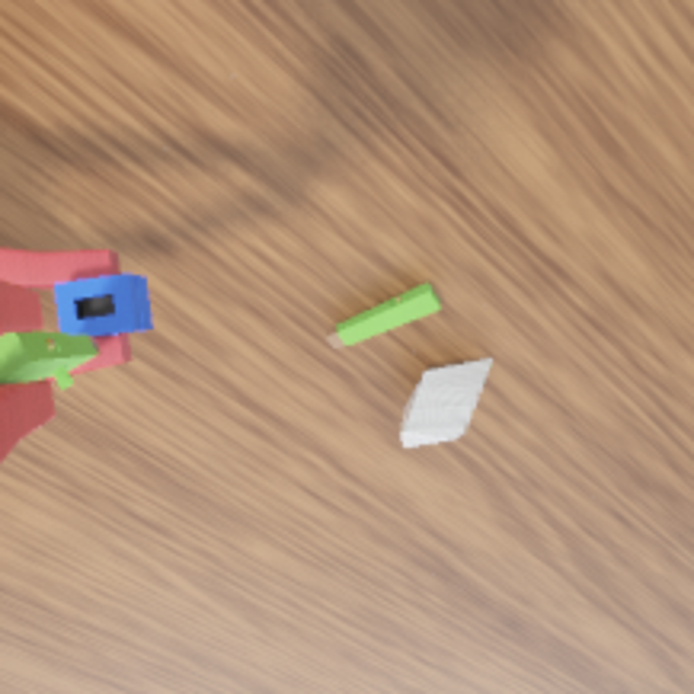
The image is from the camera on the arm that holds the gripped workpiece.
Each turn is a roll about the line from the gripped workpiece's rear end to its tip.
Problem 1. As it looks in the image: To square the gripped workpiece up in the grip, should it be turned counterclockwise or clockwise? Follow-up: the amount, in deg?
clockwise, 21.9 deg

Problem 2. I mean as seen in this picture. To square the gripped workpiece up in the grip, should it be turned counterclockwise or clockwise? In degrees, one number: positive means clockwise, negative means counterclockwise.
21.9

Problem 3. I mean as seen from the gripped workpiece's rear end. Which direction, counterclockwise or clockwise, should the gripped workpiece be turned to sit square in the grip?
clockwise

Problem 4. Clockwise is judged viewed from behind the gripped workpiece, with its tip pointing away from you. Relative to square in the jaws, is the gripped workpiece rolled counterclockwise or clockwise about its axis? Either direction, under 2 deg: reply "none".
counterclockwise
